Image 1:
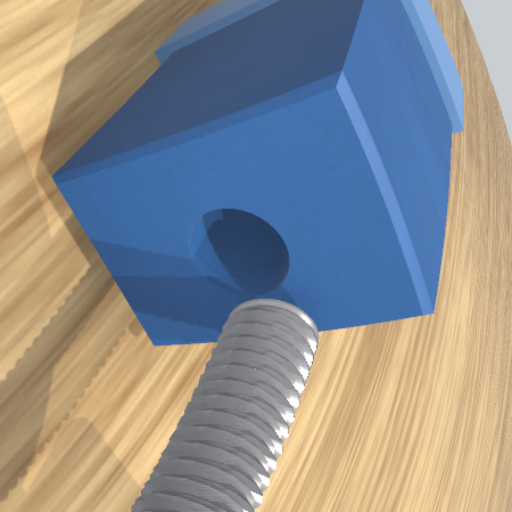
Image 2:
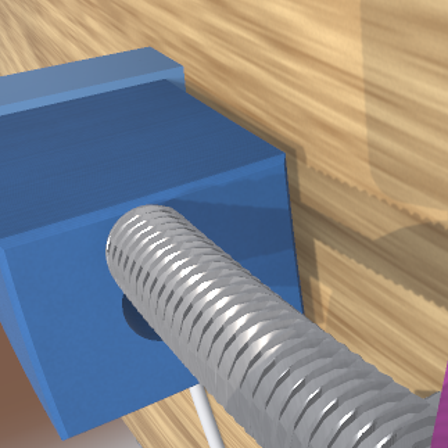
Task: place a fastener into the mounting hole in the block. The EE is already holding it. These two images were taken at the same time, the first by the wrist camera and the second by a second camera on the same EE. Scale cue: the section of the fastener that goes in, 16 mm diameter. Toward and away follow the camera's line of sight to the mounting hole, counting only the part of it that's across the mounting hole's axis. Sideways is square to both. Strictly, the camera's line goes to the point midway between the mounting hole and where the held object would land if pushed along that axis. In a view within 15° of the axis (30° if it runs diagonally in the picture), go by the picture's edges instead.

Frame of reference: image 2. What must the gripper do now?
Tilt the fastener's tail end 5 degrees away from the viewer, pivoting on its tip. Move the fastener 3.5 mm toward the bottom of the picture and 12.8 mm away from the viewer. Then slide it straight in.
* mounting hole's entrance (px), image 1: (237, 254)
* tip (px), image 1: (273, 330)
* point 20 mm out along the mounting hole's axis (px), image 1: (184, 345)
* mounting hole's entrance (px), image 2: (167, 298)
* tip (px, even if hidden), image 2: (148, 248)
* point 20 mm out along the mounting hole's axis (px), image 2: (222, 355)
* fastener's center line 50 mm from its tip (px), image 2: (313, 404)
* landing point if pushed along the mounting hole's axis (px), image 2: (139, 238)
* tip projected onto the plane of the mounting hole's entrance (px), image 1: (281, 312)
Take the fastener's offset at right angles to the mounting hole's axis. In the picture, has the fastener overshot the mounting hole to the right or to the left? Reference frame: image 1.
It has overshot to the right.
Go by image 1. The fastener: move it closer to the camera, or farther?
Closer
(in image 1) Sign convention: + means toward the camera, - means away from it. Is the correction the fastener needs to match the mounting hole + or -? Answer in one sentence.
The correction is +.
